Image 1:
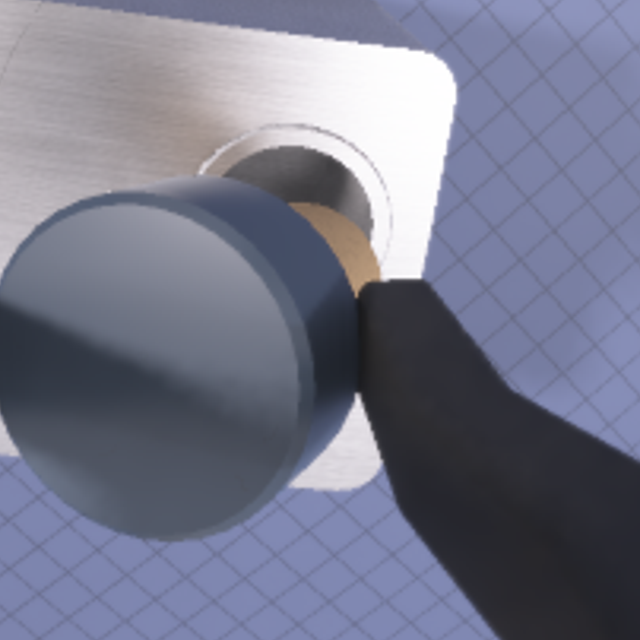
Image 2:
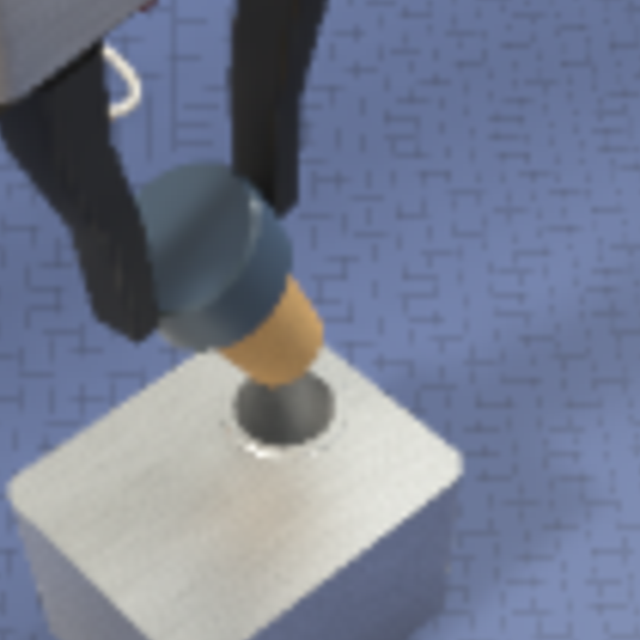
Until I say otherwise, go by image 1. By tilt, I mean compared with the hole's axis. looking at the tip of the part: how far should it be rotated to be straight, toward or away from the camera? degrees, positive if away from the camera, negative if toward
-17°
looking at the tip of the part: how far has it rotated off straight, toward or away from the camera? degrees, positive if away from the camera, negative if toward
+17°
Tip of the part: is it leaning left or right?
Right.
